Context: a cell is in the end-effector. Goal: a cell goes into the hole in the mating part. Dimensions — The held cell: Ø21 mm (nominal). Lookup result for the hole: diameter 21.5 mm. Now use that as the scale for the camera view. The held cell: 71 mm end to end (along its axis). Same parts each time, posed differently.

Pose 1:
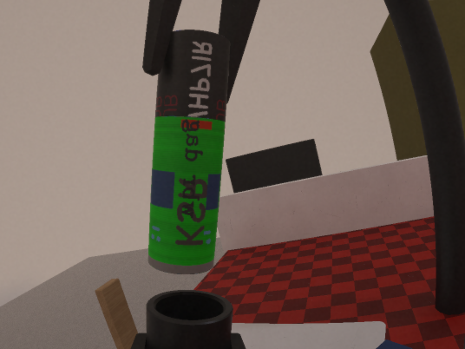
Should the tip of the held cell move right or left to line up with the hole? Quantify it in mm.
3.3 mm right
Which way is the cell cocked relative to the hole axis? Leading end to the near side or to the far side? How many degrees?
4° to the far side
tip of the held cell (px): (180, 263)

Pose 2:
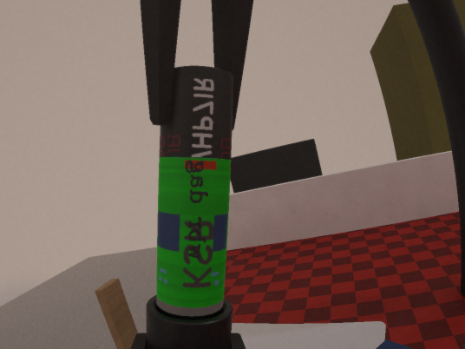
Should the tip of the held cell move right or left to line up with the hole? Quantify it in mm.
0.0 mm
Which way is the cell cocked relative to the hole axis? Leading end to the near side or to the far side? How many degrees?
0°
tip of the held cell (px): (189, 303)

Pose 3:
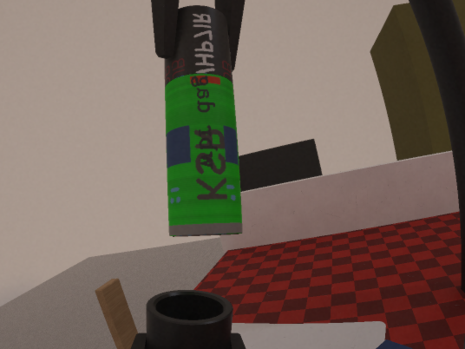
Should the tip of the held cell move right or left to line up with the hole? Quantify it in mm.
4.0 mm left
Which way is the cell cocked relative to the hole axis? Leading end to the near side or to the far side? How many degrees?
11° to the near side
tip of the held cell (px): (205, 235)

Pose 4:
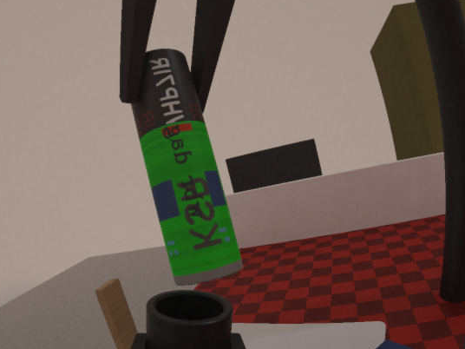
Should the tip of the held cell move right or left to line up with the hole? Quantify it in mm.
5.7 mm left
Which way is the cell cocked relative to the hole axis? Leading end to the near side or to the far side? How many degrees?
10° to the near side
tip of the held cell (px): (209, 276)

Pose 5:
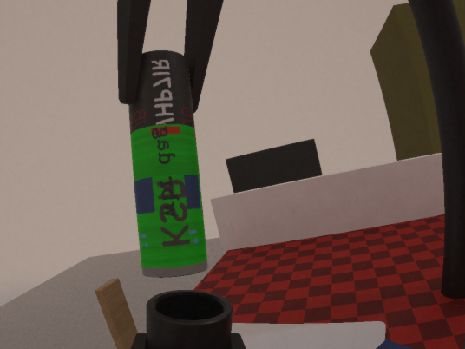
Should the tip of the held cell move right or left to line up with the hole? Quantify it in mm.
4.9 mm right
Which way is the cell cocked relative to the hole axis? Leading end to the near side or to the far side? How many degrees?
9° to the near side
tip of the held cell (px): (175, 271)

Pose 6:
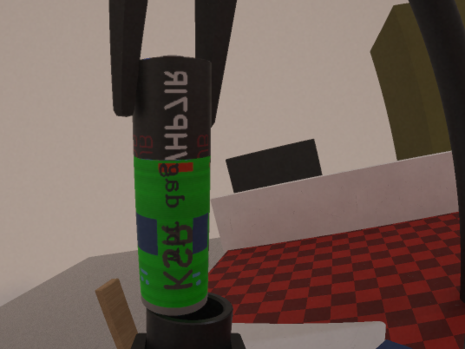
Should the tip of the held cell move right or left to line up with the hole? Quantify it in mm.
4.9 mm right
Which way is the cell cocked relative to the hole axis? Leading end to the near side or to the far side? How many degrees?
10° to the far side
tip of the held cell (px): (174, 297)
